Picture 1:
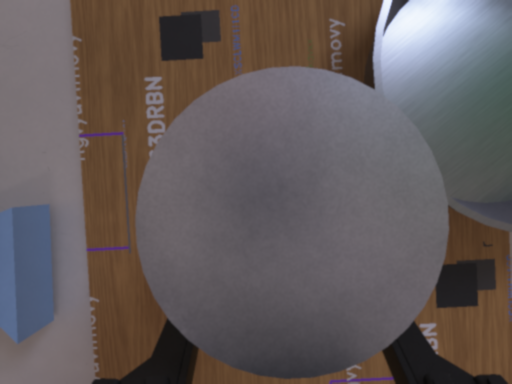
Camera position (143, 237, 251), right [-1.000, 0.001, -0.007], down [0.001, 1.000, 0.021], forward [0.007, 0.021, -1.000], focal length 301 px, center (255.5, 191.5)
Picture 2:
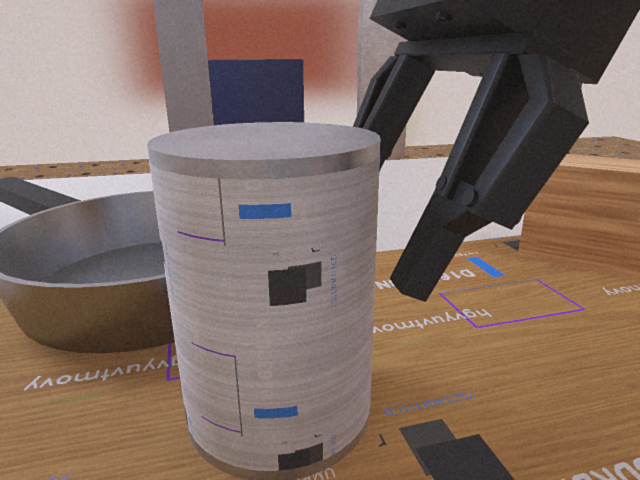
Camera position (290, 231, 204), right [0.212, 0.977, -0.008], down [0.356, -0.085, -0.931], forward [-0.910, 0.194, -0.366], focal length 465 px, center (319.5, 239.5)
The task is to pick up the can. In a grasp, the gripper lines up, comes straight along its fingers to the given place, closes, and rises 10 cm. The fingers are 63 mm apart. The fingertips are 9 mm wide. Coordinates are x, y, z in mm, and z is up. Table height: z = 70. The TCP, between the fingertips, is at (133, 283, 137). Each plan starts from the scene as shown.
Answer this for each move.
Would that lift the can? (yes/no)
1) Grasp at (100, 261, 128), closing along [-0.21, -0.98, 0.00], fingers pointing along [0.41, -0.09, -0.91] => no
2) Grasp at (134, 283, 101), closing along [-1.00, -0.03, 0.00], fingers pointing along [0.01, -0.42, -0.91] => no
